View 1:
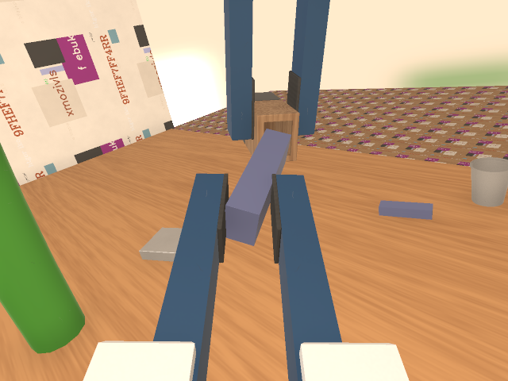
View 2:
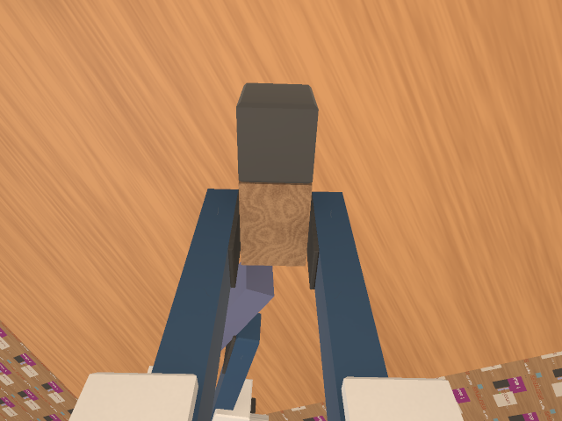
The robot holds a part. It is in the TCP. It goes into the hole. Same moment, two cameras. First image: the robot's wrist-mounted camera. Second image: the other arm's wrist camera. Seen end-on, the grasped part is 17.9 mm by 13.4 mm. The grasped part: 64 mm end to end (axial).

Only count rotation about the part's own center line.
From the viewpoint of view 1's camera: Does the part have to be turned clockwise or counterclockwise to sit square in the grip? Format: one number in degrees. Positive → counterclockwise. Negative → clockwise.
6
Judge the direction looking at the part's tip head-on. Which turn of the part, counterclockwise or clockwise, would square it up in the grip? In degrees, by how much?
clockwise, 6 deg
